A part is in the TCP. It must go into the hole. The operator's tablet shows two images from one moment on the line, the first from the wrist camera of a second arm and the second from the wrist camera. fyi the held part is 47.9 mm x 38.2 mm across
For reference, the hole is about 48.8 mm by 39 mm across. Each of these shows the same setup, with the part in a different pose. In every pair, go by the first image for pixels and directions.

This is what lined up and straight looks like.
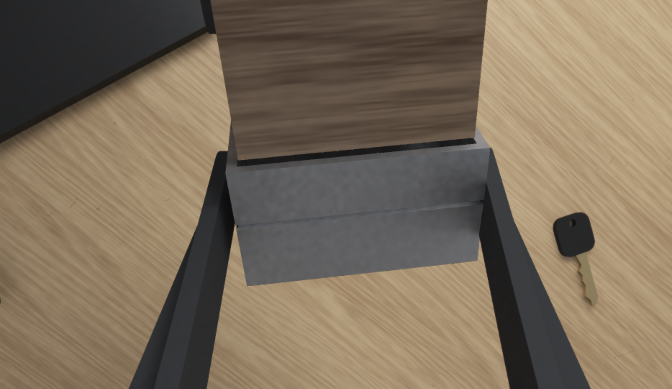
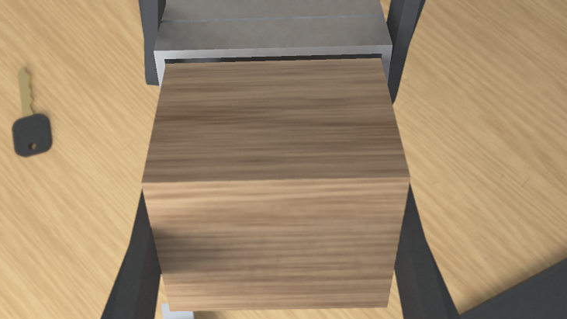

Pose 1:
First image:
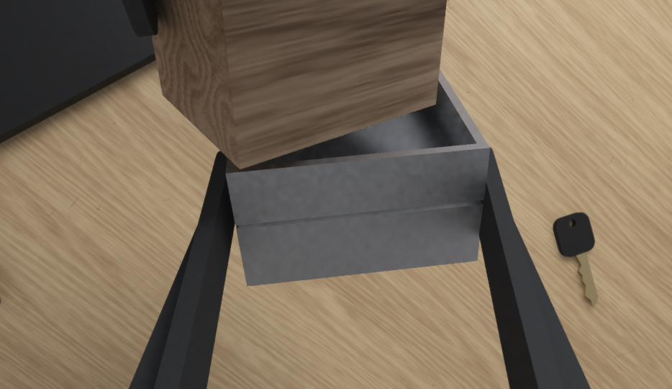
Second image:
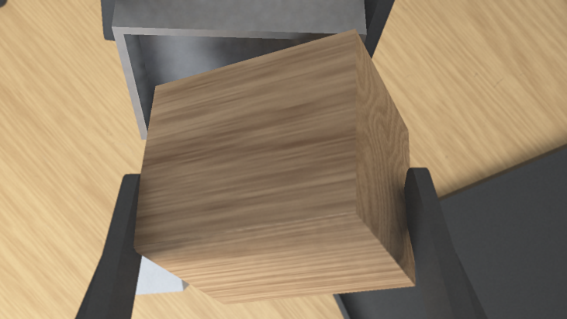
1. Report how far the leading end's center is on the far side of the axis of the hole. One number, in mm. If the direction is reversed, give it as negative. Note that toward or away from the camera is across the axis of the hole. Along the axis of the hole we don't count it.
-1
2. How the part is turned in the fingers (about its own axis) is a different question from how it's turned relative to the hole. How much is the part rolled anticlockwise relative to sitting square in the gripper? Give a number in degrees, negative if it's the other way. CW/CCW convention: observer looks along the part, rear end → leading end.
+25.4
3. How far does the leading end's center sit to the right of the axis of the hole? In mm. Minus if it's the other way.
-11
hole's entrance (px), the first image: (347, 111)

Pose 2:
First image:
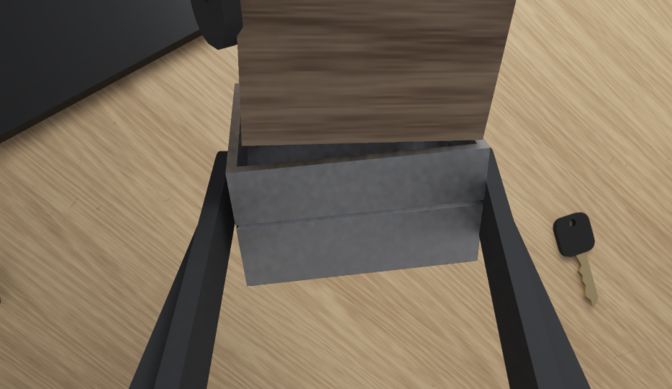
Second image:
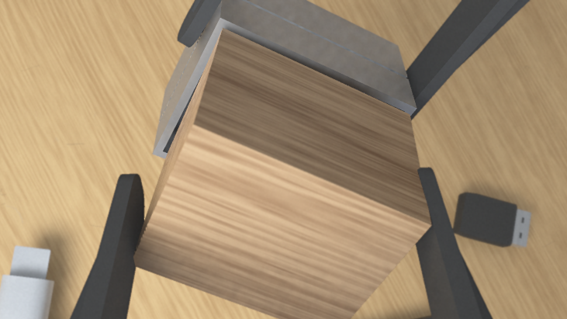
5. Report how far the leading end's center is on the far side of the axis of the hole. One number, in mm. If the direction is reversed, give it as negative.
-2
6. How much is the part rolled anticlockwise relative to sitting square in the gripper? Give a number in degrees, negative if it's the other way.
-26.3
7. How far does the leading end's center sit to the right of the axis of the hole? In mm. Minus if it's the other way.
+1
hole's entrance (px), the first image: (347, 111)

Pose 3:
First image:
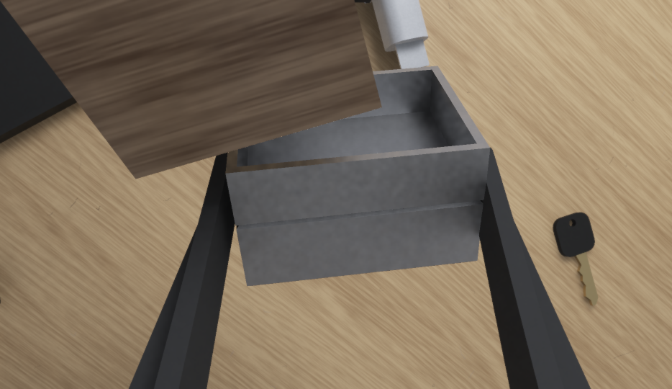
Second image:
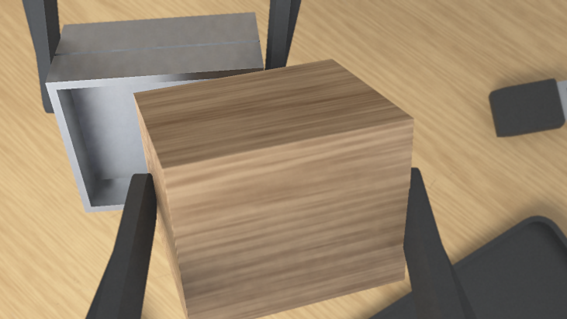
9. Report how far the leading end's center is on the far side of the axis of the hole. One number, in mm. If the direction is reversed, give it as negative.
-6
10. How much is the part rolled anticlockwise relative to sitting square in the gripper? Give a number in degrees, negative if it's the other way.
+2.5
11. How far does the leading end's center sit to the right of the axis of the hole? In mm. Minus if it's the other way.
-20
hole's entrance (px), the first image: (347, 111)

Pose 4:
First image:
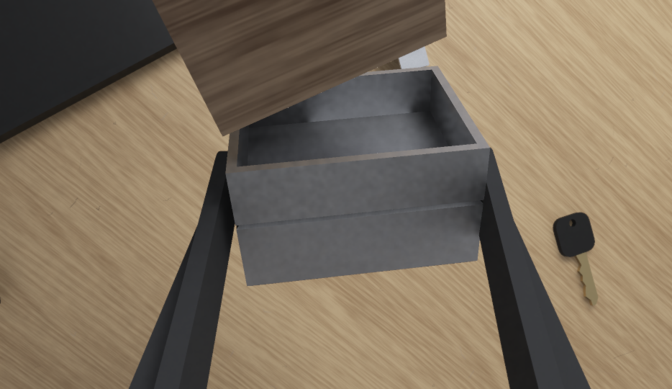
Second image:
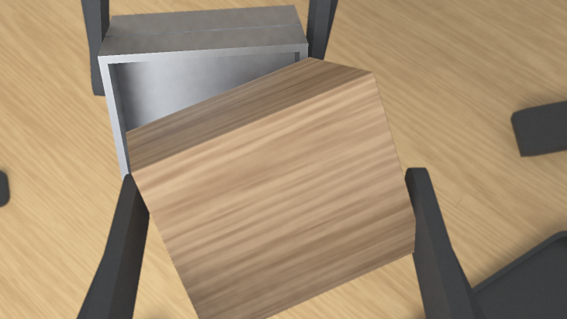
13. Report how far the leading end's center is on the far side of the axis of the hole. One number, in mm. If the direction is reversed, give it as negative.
+1
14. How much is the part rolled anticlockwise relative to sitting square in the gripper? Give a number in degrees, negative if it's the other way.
+18.7
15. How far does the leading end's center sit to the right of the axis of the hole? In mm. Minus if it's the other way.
-9
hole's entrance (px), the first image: (347, 111)
